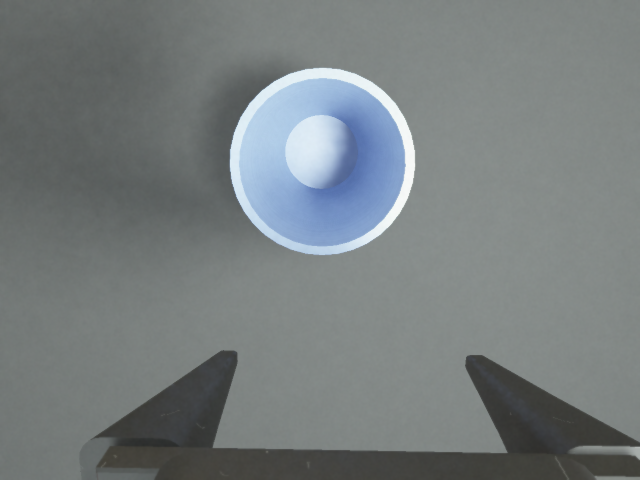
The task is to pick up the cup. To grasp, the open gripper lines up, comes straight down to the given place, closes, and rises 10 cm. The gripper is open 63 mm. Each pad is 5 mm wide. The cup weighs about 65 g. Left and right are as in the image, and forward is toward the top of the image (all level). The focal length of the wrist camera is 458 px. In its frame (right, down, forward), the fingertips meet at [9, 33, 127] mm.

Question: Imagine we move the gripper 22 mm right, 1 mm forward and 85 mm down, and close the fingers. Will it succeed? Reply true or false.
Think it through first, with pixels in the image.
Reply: Open fingertips: [318, 263] and [456, 266]
Their height above the table: 81 mm
Way in: clear.
Between the pads: nothing. They close 8 mm to the side of it.
Answer: false

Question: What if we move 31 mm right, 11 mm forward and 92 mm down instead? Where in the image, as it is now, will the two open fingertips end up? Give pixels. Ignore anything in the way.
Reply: [337, 240] and [472, 242]

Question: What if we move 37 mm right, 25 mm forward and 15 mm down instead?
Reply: [367, 256] and [580, 260]

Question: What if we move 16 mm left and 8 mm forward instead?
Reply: [178, 332] and [409, 336]

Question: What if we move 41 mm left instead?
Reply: [87, 357] and [315, 361]

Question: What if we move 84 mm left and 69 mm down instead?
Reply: [67, 278] and [217, 281]

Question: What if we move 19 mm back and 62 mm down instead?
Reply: [265, 326] and [416, 329]

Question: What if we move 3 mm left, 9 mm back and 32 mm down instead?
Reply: [247, 336] and [428, 339]

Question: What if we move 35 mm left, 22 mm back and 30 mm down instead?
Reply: [156, 374] and [335, 377]
